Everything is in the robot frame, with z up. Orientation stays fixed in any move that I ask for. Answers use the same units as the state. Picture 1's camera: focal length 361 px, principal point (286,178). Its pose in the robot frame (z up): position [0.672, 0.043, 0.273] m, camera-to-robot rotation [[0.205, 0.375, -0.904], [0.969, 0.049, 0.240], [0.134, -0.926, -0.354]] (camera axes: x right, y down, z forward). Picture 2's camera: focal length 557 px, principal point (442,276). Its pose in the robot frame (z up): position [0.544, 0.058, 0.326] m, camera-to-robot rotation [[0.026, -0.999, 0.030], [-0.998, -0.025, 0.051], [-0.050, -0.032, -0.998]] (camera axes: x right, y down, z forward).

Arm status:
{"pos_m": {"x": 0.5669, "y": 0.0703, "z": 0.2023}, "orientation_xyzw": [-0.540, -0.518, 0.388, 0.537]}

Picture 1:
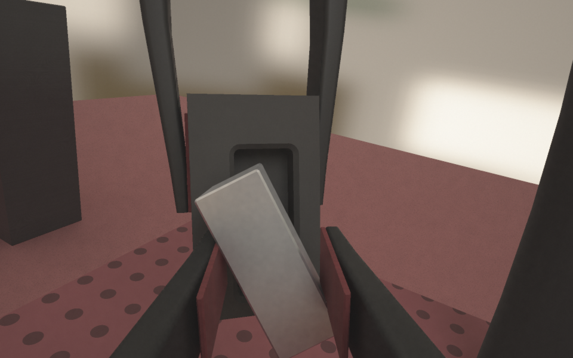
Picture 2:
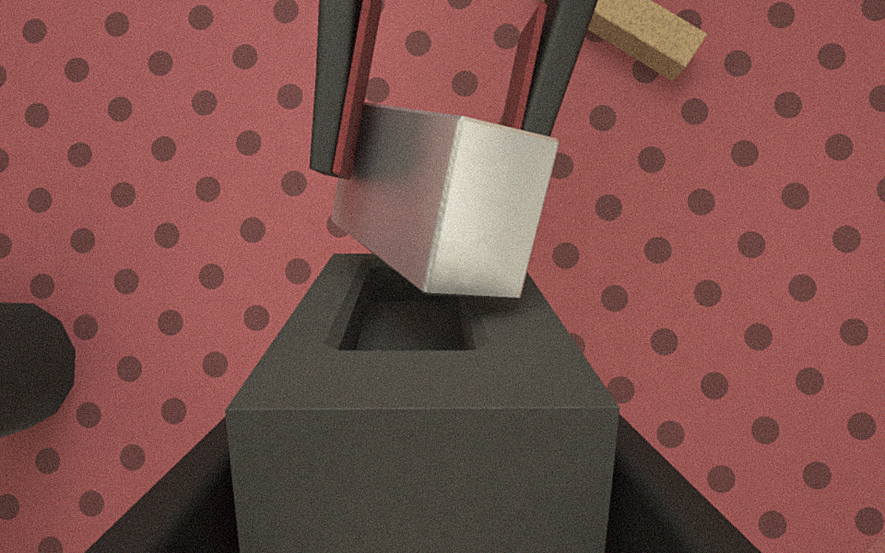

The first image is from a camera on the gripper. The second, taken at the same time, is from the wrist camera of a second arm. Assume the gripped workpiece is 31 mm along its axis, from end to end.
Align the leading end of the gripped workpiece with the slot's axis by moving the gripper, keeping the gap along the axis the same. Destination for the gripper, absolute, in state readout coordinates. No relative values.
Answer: {"x": 0.5653, "y": 0.0698, "z": 0.2075}
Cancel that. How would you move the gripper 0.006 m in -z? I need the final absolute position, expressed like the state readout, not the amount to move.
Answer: {"x": 0.5669, "y": 0.0703, "z": 0.1963}
